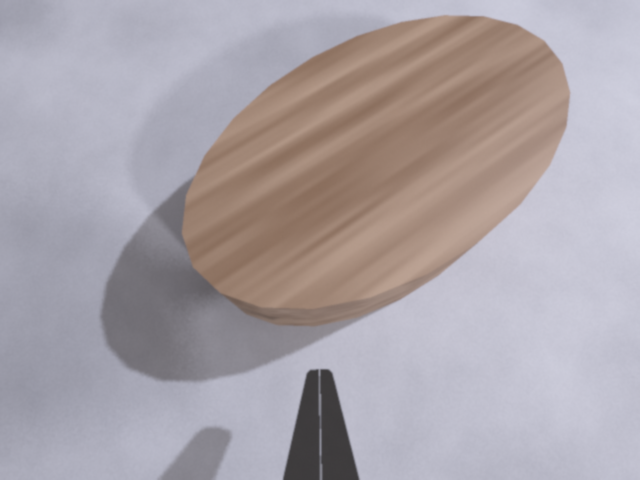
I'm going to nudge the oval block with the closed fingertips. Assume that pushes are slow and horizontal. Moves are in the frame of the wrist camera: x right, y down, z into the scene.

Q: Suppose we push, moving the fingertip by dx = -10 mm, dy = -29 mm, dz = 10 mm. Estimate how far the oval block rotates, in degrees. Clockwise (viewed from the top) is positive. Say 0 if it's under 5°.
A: 9
